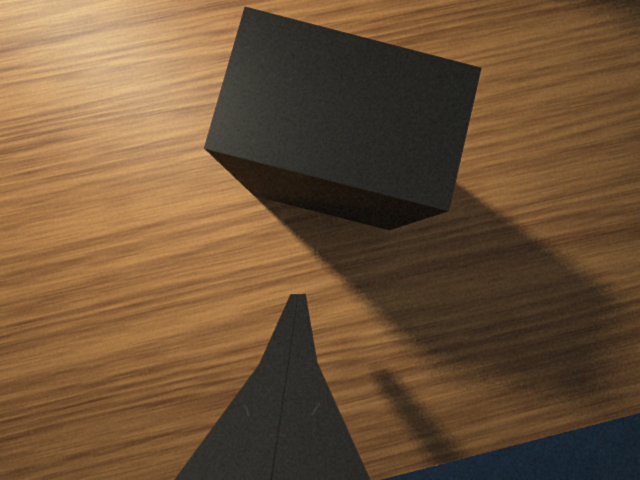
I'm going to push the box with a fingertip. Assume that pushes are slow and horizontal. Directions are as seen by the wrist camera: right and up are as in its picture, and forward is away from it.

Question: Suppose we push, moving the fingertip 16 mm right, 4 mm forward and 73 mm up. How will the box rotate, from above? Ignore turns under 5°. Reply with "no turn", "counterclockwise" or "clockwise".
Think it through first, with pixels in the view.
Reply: The push goes from (298, 299) to (326, 174).
In the view, it goes mostly up.
The center of mass is at (336, 149).
The push's line passes through the center of mass.
Pushing up, through the center of mass, slides it with almost no turn.
Answer: no turn

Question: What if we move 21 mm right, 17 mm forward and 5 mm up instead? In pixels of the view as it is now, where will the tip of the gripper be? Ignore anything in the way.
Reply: (333, 285)
